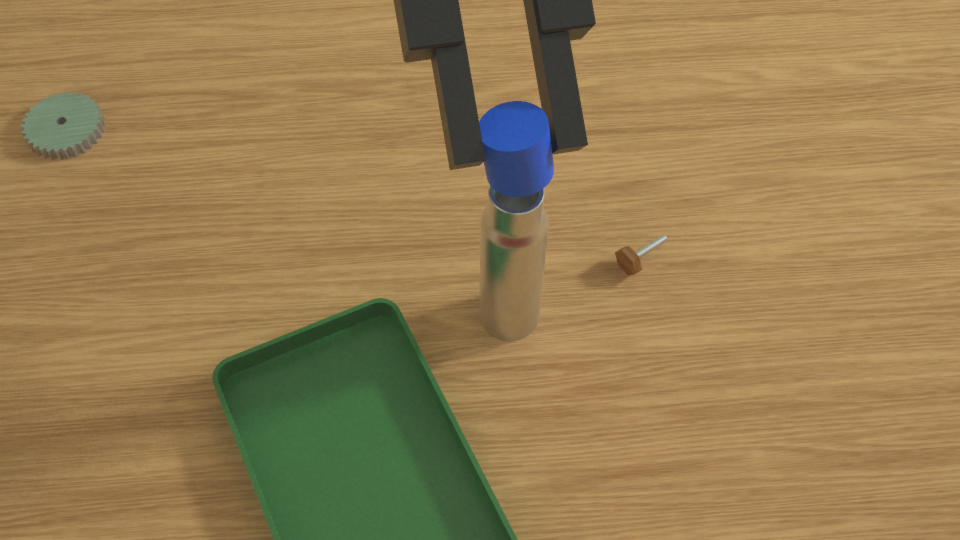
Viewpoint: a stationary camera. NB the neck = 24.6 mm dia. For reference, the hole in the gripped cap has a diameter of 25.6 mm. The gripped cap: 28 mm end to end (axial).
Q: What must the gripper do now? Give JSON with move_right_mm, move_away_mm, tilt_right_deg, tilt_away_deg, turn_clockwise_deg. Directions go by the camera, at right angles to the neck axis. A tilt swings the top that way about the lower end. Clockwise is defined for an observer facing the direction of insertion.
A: {"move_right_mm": -1.1, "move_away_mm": -0.2, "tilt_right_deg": 9, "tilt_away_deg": -5, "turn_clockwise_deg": 0}

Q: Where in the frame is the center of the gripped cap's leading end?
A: (520,172)

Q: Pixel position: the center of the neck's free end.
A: (516,191)

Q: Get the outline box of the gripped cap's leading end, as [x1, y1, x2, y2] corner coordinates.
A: [486, 147, 554, 197]

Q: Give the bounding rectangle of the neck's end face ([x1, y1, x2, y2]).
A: [489, 169, 543, 213]

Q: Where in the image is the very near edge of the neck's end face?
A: (515,213)

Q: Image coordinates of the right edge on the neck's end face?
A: (543,192)

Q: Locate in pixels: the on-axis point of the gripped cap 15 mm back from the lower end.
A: (516,147)

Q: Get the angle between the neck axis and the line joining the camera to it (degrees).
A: 37°

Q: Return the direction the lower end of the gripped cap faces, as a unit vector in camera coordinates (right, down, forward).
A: [0.14, 0.61, 0.78]

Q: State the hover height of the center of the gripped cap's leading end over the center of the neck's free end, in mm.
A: 13 mm

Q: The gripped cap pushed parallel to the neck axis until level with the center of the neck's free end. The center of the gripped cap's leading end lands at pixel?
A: (519,190)
